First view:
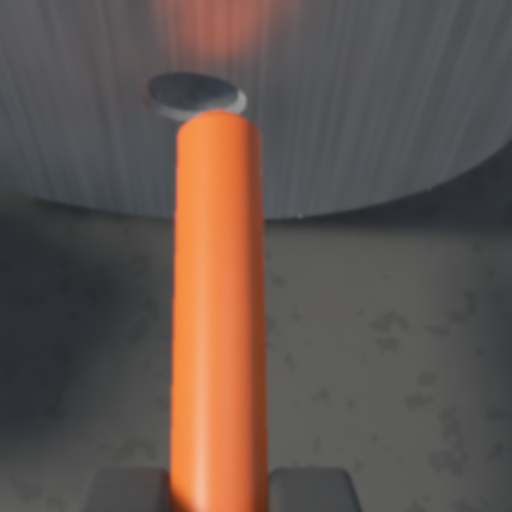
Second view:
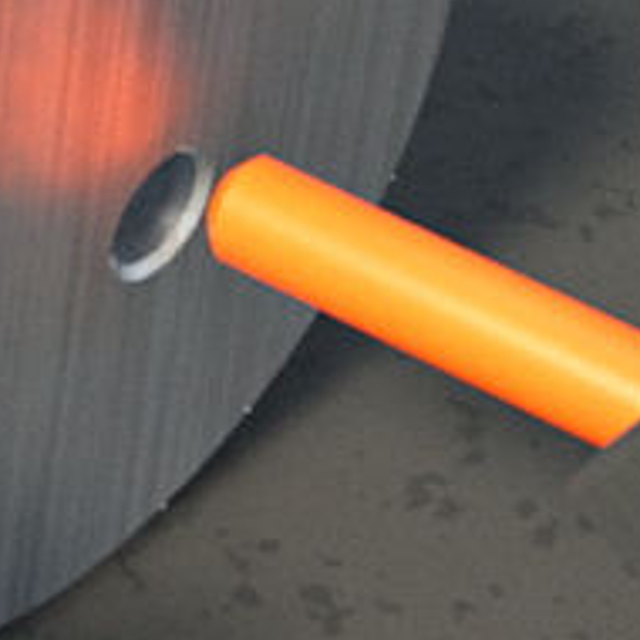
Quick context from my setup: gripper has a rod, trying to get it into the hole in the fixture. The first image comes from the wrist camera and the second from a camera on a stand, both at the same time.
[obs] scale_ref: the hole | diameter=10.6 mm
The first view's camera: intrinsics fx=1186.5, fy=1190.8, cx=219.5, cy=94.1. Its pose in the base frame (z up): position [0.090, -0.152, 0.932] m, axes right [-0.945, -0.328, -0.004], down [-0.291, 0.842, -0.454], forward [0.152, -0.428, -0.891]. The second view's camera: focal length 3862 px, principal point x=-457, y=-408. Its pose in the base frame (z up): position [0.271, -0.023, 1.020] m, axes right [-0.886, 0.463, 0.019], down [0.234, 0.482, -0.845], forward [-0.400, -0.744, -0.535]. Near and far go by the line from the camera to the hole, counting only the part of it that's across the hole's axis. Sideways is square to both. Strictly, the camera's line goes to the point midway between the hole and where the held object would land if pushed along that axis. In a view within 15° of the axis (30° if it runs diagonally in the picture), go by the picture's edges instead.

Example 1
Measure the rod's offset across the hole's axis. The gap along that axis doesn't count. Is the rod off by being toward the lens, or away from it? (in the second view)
Away from the lens, 1.1 mm.
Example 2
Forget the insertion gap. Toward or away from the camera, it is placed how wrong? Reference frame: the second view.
Too far away from the camera
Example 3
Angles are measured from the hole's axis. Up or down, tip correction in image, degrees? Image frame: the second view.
Up 7°
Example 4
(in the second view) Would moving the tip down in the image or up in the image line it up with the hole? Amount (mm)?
down, 3.9 mm
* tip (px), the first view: x=219, y=125
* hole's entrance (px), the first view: x=191, y=98
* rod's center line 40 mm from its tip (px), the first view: x=219, y=499
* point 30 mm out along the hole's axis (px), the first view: x=163, y=361
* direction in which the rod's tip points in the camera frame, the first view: [0.00, -0.85, 0.53]
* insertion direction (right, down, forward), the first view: [0.09, -0.89, 0.45]
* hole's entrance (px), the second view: x=161, y=214
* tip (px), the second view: x=230, y=202
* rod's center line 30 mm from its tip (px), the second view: x=562, y=361
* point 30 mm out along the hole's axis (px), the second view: x=464, y=415
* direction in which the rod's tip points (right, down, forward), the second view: [-0.73, -0.30, 0.62]
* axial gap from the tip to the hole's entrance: 3.9 mm
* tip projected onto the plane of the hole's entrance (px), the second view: x=192, y=177
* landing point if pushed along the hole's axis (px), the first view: x=222, y=93
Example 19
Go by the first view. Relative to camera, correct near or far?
Far
